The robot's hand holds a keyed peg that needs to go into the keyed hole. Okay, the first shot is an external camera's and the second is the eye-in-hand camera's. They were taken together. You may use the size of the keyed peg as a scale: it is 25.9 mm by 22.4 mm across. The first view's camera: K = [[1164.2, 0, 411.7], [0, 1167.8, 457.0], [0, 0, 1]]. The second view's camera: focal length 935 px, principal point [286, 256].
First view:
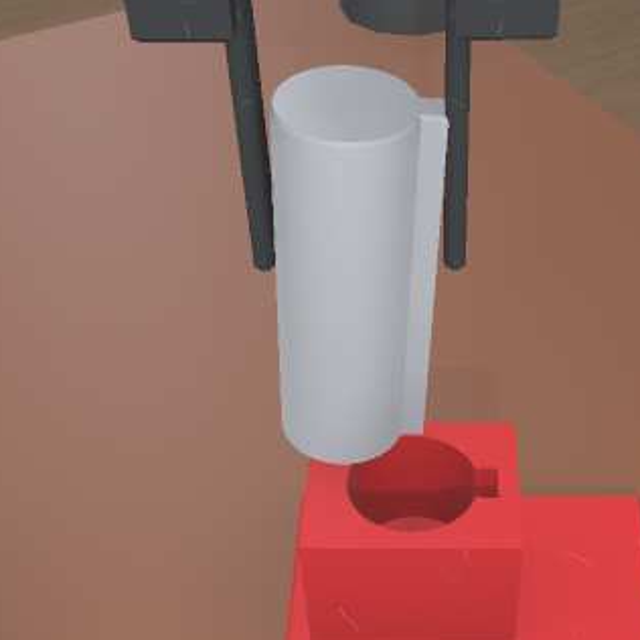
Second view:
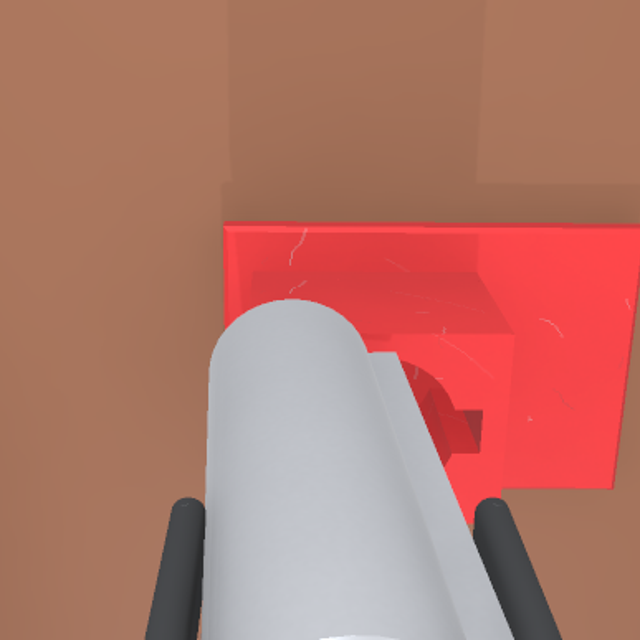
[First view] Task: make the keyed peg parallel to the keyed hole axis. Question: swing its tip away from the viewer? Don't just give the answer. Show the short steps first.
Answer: If it were straight, the keyed peg would be seen about 47° from end-on
It's seen about 45° from end-on
Its rear end leans 47 - 45 = 2° toward the viewer, so its tip points away from the viewer
Final answer: no

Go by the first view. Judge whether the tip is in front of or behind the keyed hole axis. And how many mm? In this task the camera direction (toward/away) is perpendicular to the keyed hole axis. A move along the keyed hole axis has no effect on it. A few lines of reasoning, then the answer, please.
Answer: The first view: tip at [342, 421], keyed hole at [412, 482]
The second view: tip at [289, 371], keyed hole at [376, 431]
Let g be the gap along the axis, d the offset away from the first view's camera, and s the offset to the right in the first view
s ≈ -12.1 mm
In the first view it looks 11.4 mm out along the axis: 0.69 g + 0.72 d + 0.03 s = 11.4
In the second view it looks -10.1 mm out along the axis: 0.48 g - 0.87 d + 0.12 s = -10.1
Solving: g = 4.2 mm, d = 12.3 mm
Final answer: 12.3 mm behind

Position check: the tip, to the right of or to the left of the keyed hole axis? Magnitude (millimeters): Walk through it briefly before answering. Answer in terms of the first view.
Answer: Tip at [342, 421], keyed hole at [412, 482]
Gap along the axis ≈ 4.1 mm
Pushed straight in, it lands at [344, 437]
Its miss has a component of 65.9 px to the left
Scale that way ≈ 5.45 px/mm
Offset = 65.9 / 5.45 = 12.1 mm
Final answer: 12.1 mm left

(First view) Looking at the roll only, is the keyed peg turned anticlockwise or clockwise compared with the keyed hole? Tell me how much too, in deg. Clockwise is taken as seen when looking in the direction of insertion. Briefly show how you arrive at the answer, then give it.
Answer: Across its tip, its midline runs from [275, 418] to [409, 424]
Matched to the keyed hole, that would run from [275, 418] to [409, 425]
So it's rolled about 0°
Final answer: 0°
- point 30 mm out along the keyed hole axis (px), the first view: [409, 353]
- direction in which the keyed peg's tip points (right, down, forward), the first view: [-0.05, 0.68, 0.73]
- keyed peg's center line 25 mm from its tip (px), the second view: [304, 469]
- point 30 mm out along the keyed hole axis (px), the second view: [400, 554]
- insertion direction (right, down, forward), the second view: [0.00, -0.30, 0.95]
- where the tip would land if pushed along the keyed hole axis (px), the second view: [289, 359]
